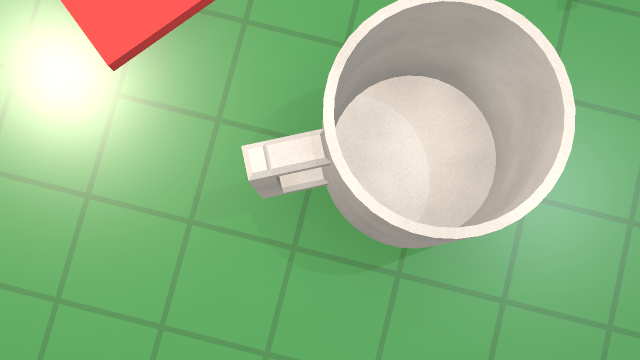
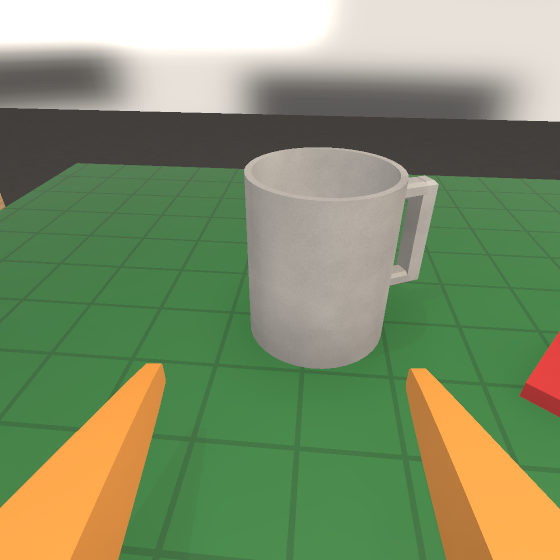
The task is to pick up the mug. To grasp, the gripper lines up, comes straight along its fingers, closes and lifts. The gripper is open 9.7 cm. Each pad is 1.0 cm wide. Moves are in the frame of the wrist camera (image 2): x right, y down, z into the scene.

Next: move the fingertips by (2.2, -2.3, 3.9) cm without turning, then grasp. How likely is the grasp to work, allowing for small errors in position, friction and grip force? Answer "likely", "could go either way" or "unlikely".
unlikely

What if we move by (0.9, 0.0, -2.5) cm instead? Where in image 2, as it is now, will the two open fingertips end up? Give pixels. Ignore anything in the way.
(170, 387) and (457, 393)

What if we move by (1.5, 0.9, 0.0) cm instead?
(202, 393) and (445, 398)
